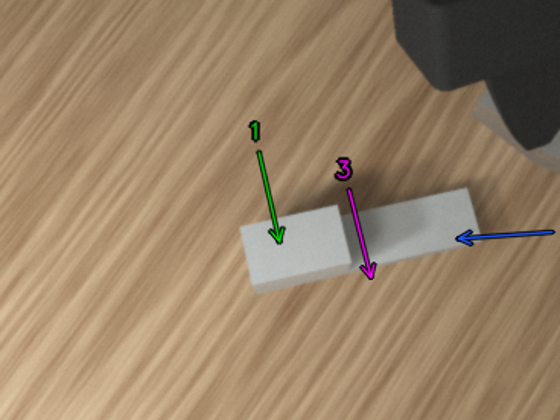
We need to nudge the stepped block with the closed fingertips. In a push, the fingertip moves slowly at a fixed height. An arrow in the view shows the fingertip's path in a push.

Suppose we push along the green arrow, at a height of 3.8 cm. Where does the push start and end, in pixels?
From (259, 152) to (279, 241)

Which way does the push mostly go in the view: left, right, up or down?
down

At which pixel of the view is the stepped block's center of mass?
(329, 245)

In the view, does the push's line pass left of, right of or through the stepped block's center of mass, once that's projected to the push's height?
Left of it

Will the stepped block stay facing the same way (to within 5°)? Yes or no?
No
